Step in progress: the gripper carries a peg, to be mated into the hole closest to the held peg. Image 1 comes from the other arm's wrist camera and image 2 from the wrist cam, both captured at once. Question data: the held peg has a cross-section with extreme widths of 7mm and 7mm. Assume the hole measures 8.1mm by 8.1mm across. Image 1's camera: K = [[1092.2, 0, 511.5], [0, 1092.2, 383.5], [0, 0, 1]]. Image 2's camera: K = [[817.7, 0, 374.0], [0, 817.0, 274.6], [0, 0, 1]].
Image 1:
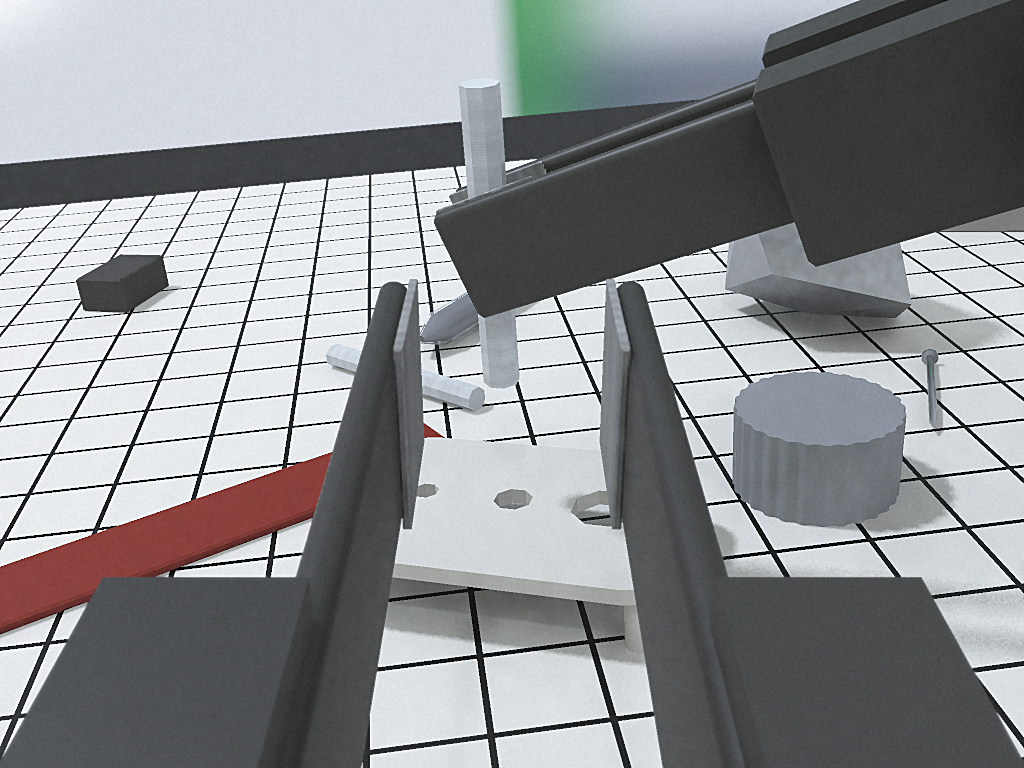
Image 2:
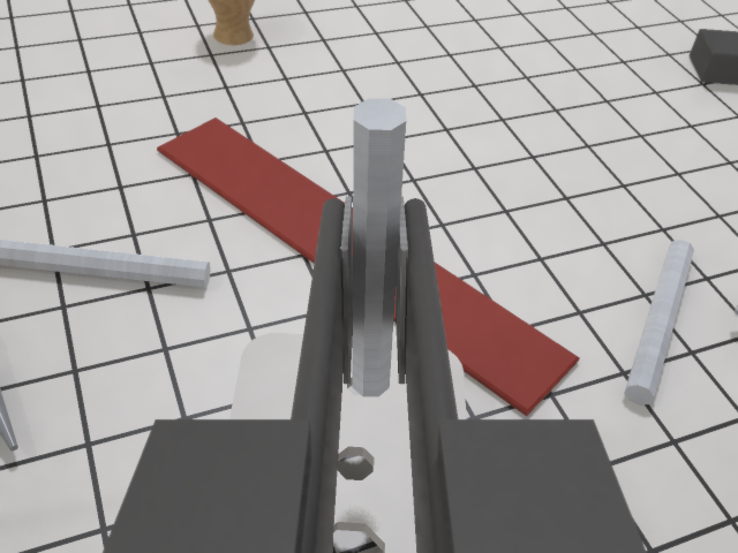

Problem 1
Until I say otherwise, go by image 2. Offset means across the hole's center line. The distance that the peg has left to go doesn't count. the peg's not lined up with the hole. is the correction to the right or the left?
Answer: to the left
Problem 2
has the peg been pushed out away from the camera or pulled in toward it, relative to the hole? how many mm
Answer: pushed out away from the camera, 1 mm
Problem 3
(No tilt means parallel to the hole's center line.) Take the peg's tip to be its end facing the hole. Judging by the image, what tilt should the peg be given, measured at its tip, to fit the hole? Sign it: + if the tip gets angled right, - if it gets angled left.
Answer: -3°
